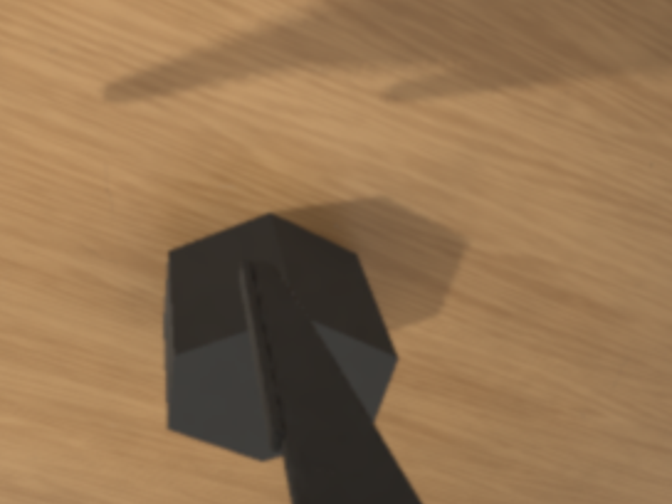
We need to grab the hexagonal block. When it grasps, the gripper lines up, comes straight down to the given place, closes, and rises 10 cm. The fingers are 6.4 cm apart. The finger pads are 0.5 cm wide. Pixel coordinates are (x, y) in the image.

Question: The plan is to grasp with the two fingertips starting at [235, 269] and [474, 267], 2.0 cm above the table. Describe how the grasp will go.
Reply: A finger catches its edge, and pushes it aside.
